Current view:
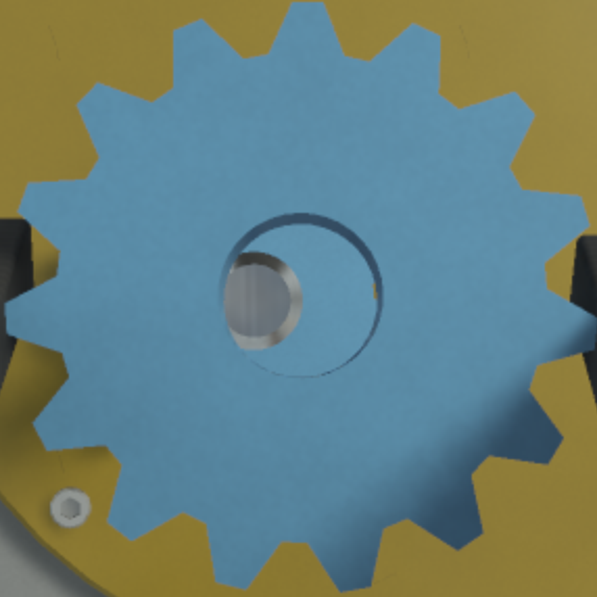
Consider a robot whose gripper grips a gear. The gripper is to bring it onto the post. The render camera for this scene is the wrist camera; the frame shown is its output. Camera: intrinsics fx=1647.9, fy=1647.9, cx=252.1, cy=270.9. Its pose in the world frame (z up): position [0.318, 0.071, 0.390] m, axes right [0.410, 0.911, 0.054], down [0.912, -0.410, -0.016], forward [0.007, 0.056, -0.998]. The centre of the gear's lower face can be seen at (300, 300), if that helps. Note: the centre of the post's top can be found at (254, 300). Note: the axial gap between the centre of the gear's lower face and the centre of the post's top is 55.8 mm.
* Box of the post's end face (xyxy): [218, 264, 290, 337]
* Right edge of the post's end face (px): (290, 300)
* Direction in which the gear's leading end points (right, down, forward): [0.03, 0.06, 1.00]
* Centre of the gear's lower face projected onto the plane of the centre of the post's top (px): (263, 299)
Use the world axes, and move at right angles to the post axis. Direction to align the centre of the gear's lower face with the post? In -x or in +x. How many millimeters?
-x, 0.4 mm
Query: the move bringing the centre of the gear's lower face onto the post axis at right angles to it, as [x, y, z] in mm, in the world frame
[-0.4, -1.2, 0.0]
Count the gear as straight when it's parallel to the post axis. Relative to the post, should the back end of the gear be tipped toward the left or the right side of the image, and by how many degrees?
Toward the right side, 5 degrees
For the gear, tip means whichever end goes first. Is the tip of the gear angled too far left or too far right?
Too far right
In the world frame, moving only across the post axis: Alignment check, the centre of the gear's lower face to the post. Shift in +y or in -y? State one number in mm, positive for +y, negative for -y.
-1.2
